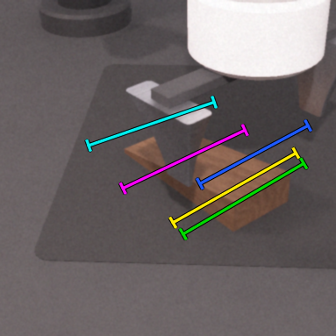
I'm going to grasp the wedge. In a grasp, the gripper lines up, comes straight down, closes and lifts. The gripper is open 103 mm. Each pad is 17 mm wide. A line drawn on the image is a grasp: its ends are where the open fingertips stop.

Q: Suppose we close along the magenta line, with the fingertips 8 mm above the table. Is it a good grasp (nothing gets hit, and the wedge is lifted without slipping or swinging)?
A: Yes
